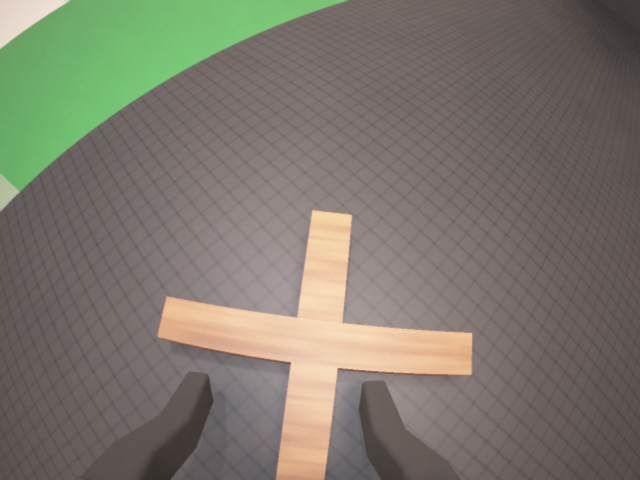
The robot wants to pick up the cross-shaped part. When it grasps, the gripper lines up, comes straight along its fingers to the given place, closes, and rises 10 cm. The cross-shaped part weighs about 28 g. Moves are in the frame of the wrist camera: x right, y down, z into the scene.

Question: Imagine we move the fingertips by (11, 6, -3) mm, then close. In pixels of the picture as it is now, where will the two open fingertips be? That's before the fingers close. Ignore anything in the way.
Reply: (239, 410) and (390, 413)

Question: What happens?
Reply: It's held firmly, and lifts cleanly.

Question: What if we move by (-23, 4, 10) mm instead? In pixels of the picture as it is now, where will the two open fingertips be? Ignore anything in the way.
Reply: (167, 382) and (297, 395)
